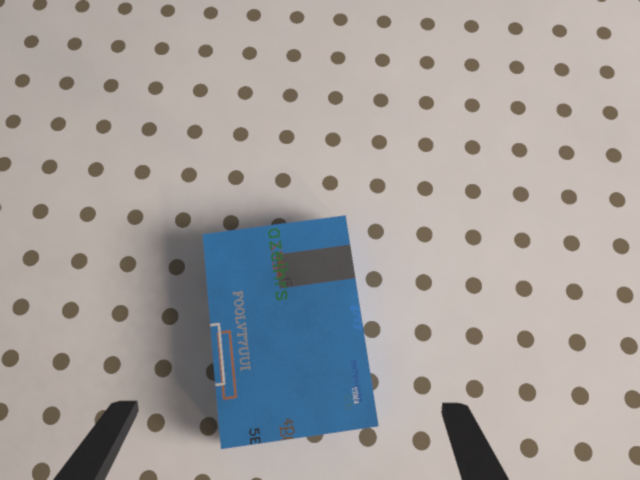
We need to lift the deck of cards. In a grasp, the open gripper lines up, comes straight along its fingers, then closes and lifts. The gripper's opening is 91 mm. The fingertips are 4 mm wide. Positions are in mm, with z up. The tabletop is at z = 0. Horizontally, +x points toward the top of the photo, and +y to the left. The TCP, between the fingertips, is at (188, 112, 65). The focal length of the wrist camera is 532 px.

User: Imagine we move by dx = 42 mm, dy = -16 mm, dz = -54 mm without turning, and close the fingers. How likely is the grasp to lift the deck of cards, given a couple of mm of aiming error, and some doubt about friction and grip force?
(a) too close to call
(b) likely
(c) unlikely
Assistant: c
